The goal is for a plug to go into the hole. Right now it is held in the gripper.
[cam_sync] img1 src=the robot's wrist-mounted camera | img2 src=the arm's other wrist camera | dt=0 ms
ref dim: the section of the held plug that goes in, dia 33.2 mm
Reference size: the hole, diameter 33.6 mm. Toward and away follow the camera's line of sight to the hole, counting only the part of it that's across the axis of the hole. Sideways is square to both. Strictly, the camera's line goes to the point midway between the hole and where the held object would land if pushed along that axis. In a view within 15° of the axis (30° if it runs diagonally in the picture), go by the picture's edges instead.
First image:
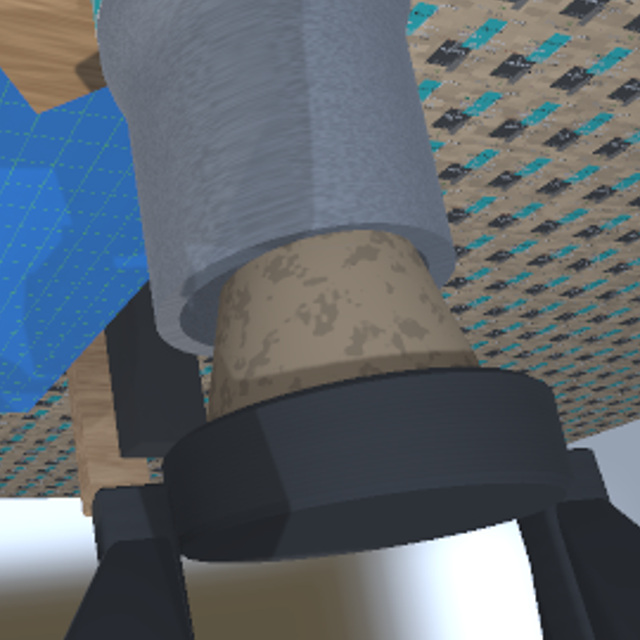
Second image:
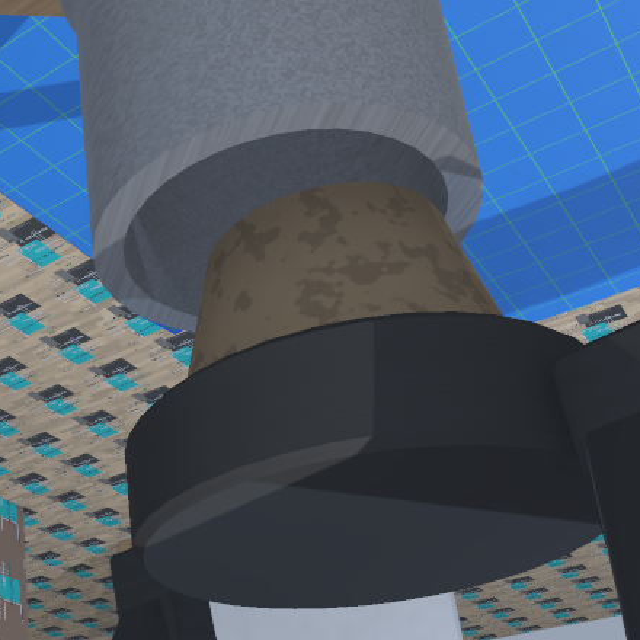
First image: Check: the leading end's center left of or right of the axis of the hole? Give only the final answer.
Right

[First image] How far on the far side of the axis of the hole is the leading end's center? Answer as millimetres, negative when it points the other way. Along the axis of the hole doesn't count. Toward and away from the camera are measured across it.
-5.9

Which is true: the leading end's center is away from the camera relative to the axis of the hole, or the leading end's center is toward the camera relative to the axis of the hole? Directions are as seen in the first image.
Toward

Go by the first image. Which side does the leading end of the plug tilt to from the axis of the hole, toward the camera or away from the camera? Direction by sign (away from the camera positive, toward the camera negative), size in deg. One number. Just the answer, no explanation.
0

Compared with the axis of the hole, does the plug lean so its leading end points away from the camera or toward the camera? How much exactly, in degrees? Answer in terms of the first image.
0°
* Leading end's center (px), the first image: x=315, y=280
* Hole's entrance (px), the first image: x=300, y=301
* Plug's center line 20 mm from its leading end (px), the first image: x=342, y=425
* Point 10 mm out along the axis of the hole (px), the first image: x=312, y=368
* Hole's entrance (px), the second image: x=280, y=237
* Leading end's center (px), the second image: x=322, y=255
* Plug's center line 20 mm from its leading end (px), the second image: x=350, y=418
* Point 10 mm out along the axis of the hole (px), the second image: x=293, y=317
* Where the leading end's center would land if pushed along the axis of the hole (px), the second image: x=322, y=254
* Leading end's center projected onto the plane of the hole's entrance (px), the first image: x=315, y=279
